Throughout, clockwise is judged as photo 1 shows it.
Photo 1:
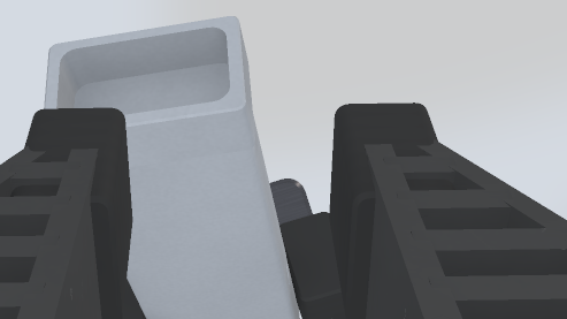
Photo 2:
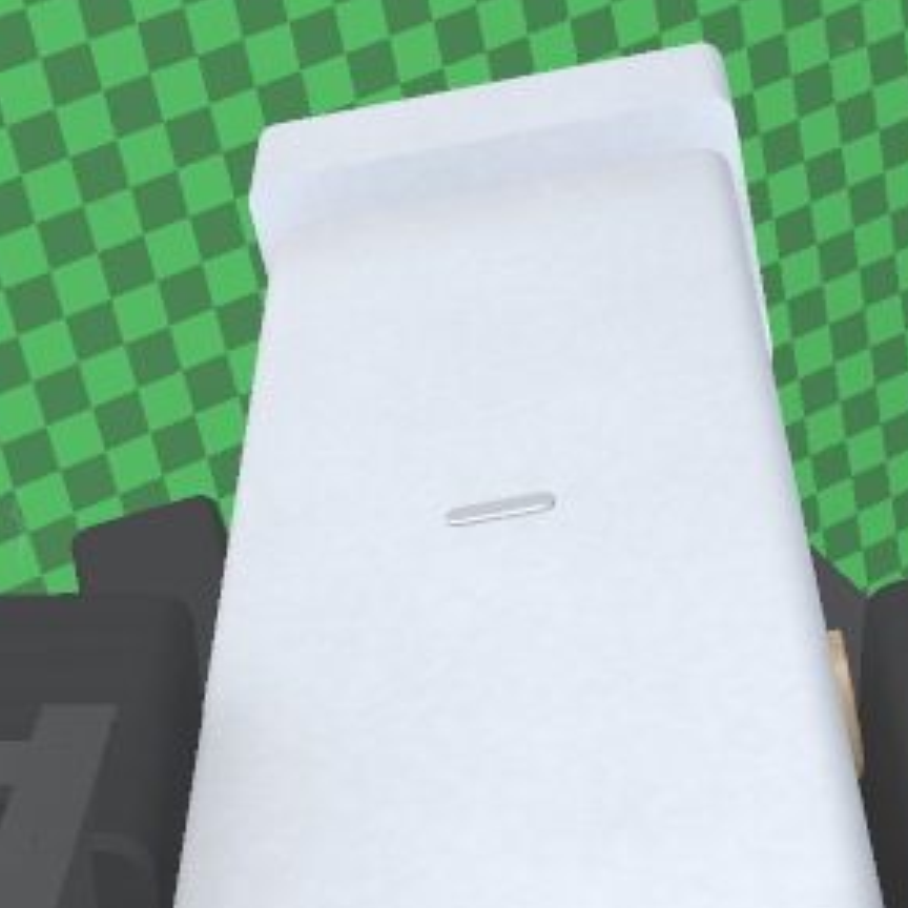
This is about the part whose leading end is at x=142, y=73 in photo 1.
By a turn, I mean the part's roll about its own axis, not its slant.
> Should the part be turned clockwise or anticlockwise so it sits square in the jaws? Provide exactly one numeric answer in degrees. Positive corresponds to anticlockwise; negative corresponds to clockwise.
+10
